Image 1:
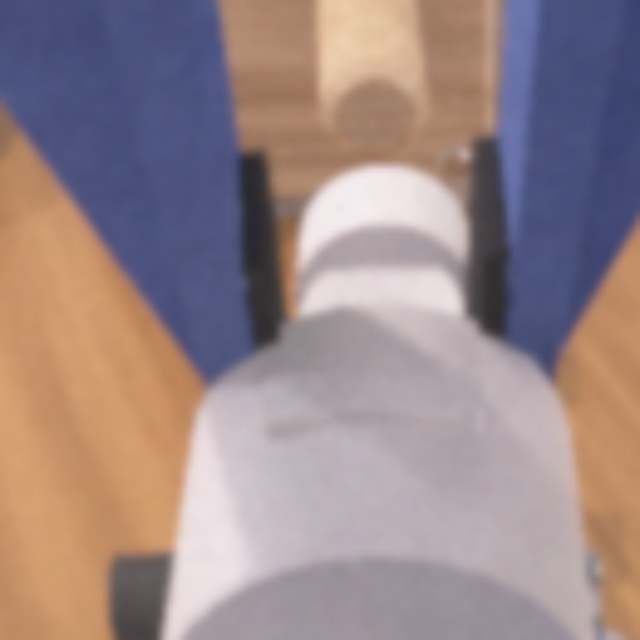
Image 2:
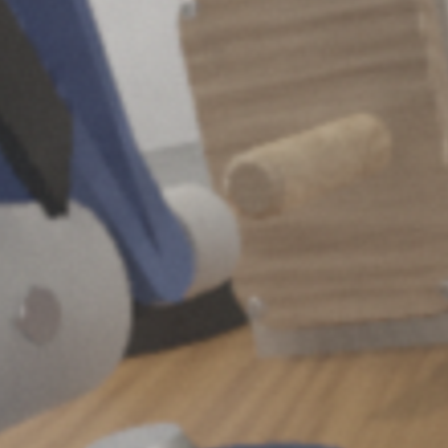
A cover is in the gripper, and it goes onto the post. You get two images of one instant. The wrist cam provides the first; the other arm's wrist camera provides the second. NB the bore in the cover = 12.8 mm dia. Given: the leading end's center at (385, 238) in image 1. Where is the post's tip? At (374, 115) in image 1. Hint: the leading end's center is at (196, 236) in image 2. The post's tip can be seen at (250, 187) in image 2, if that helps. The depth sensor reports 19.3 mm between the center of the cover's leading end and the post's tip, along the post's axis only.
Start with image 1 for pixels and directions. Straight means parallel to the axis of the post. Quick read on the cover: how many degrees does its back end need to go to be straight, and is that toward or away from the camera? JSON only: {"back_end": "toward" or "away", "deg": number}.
{"back_end": "away", "deg": 2}
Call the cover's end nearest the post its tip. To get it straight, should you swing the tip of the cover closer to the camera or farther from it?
closer
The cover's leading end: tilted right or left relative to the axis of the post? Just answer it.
right
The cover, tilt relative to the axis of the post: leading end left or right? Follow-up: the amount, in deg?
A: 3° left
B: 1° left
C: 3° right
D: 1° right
C
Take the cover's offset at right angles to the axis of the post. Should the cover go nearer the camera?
Yes
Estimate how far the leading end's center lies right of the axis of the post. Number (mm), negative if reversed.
0.2
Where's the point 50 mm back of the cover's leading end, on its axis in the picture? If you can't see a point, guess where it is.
(380, 551)
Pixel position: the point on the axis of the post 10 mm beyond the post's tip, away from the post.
(377, 159)
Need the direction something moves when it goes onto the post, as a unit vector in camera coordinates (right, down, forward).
[-0.11, -0.65, 0.76]
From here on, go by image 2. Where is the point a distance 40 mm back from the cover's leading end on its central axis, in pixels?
(27, 294)
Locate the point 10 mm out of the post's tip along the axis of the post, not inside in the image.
(219, 199)
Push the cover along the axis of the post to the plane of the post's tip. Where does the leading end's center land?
(257, 211)
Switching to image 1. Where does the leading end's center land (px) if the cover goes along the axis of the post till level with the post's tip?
(378, 149)
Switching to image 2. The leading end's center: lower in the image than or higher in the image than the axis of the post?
lower
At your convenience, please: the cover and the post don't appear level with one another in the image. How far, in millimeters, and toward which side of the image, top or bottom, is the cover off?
Toward the bottom, 4.4 mm
